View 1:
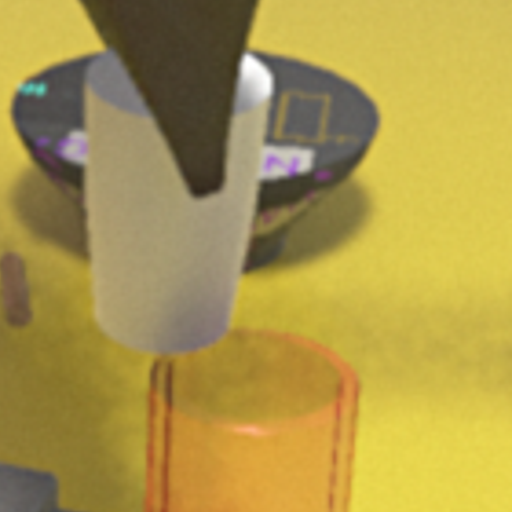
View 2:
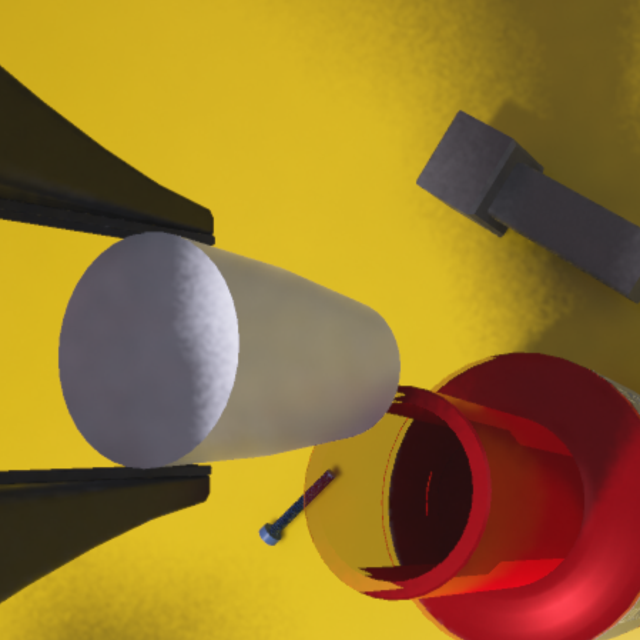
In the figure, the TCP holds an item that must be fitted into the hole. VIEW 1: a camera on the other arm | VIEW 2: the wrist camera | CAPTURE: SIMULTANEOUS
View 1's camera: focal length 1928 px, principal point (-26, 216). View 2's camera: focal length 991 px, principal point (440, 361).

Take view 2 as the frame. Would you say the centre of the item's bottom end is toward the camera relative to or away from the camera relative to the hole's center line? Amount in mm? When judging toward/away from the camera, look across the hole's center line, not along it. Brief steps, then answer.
View 2: tip at (339, 368), hole at (391, 490)
View 1: tip at (162, 315), hole at (254, 376)
Let g be the gap along the axis, d the offset away from view 2's camera, and s the offset downward in view 2
s ≈ -16.6 mm
In view 2 it looks 9.8 mm out along the axis: 0.48 g + 0.87 d + 0.1 s = 9.8
In view 1 it looks 8.6 mm out along the axis: 0.87 g - 0.1 d - 0.48 s = 8.6
Solving: g = 2.1 mm, d = 12.0 mm
So: Away, 12.0 mm
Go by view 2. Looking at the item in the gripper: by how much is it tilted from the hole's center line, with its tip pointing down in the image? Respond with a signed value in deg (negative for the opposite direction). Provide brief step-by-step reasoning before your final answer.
Tip at (339, 368)
30 mm back along its center line: (212, 356)
If it were straight, that would be at (214, 332)
The difference has a component of 23.4 px down in the image
At about 7.88 px/mm, that's 23.4 / 7.88 = 3.0 mm
Its back end leans asin(3.0 / 30) = 6° that way, so its tip points up in the image
So: -6
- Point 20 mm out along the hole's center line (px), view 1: (261, 258)
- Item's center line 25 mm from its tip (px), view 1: (171, 179)
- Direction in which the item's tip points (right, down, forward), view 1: [-0.01, 0.86, 0.51]
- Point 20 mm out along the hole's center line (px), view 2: (318, 484)
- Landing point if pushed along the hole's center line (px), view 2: (346, 370)
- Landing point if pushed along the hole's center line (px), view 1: (162, 327)
